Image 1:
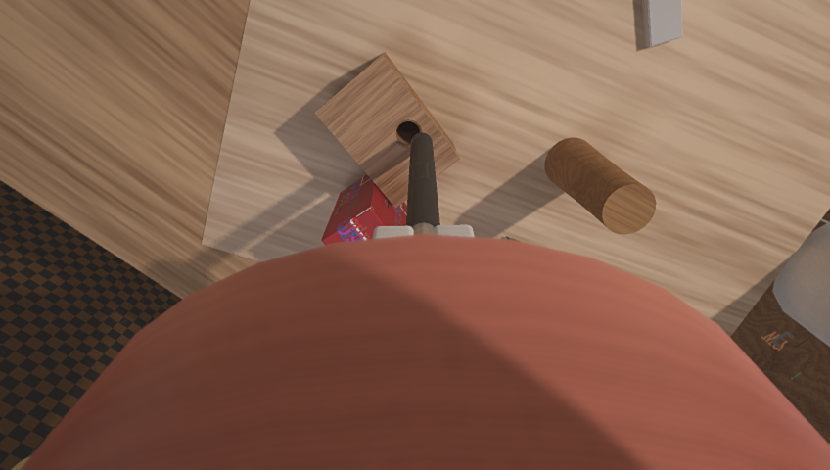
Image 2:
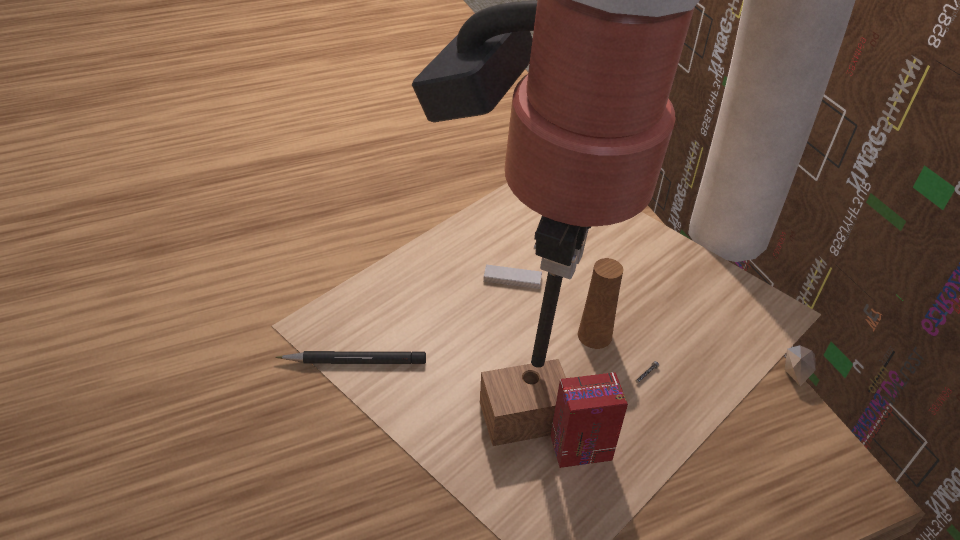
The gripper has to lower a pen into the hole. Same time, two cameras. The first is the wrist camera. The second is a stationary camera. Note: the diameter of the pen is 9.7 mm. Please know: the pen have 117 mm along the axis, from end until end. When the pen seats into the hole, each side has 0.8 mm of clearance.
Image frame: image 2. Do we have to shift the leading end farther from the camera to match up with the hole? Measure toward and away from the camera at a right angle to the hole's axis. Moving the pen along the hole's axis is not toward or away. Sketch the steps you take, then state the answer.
Leading end at (537, 363), hole at (531, 377)
Gap along the axis ≈ 10.5 mm
Pushed straight in, it lands at (536, 372)
Its miss has a component of 5.7 px farther from the camera
Scale that way ≈ 1.09 px/mm
Offset = 5.7 / 1.09 = 5.2 mm
Final answer: no
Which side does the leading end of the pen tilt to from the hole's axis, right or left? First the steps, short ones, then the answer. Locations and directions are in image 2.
Leading end at (537, 363)
50 mm back along its center line: (546, 317)
If it were straight, that would be at (543, 315)
The difference has a component of 3.1 px right
At about 1.51 px/mm, that's 3.1 / 1.51 = 2.1 mm
Its back end leans asin(2.1 / 50) = 2° that way, so its leading end points left
Final answer: left
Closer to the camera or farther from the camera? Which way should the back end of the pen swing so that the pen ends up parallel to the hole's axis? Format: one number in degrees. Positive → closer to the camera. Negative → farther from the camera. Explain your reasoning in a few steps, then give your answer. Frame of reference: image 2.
If it were straight, the pen would be seen about 40° from end-on
It's seen about 37° from end-on
Its back end leans 40 - 37 = 3° closer to the camera, so its leading end points farther from the camera
Final answer: -3
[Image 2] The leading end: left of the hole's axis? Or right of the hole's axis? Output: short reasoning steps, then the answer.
Leading end at (537, 363), hole at (531, 377)
Gap along the axis ≈ 10.5 mm
Pushed straight in, it lands at (536, 372)
Its miss has a component of 4.7 px right
Scale that way ≈ 1.4 px/mm
Offset = 4.7 / 1.4 = 3.4 mm
Final answer: right
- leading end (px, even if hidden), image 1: (421, 142)
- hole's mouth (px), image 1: (408, 134)
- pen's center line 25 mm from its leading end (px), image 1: (421, 159)
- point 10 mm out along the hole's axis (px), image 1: (408, 138)
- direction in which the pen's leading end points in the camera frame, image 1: [0.00, -0.46, 0.89]
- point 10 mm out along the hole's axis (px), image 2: (532, 368)
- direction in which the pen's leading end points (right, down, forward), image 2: [-0.06, 0.68, 0.73]
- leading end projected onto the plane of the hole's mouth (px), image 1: (420, 138)
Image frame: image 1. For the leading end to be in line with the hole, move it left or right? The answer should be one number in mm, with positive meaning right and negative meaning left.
-5.9
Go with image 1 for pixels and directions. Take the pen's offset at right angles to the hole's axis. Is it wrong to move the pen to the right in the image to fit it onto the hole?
Yes
